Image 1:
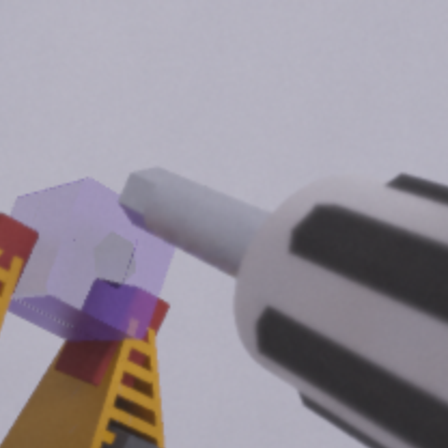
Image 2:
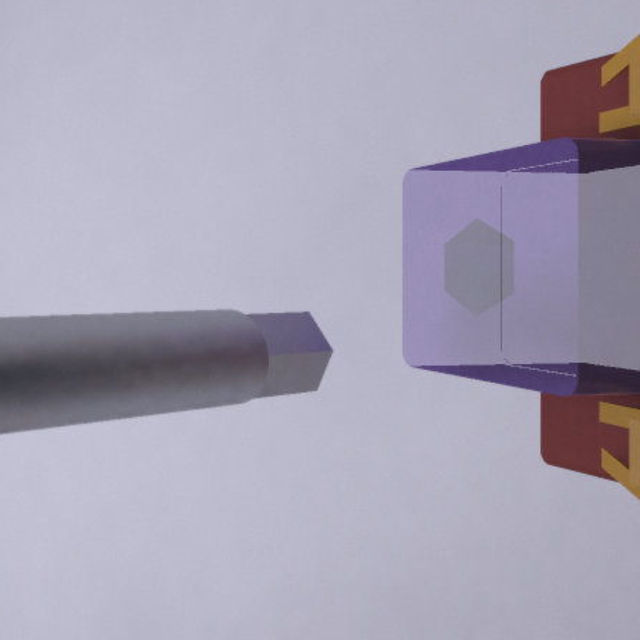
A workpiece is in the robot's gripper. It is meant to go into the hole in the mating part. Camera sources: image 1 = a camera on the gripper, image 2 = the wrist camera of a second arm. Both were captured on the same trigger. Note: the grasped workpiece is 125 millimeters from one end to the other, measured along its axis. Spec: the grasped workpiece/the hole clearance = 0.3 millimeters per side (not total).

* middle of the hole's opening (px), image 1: (114, 260)
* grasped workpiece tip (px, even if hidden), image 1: (143, 194)
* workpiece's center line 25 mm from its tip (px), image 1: (222, 232)
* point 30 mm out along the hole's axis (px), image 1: (229, 244)
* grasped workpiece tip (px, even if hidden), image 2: (297, 351)
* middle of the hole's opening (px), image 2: (476, 267)
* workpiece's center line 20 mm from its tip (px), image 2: (153, 362)
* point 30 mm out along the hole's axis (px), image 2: (196, 267)
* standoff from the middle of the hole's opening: 16 mm
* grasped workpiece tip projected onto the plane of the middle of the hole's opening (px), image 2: (434, 348)
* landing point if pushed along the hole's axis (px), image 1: (86, 207)
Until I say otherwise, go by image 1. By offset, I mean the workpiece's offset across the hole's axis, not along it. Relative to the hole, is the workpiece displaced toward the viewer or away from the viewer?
Toward the viewer
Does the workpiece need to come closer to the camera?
No.
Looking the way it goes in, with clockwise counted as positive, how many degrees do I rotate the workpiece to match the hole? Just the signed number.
-23
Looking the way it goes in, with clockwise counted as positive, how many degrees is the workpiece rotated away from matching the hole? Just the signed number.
+23
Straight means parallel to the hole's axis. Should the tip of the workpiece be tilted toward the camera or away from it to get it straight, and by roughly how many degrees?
Toward the camera, 12°
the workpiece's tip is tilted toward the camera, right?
no
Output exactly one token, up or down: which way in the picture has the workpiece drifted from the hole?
up
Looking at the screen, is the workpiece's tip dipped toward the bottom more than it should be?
No
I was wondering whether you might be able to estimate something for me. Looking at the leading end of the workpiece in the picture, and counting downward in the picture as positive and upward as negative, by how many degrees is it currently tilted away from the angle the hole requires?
-18°
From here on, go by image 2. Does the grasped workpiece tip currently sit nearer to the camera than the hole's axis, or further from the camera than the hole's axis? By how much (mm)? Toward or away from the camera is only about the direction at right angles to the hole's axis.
6 mm further
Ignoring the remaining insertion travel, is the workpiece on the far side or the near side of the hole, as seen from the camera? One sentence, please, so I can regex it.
It is on the far side.
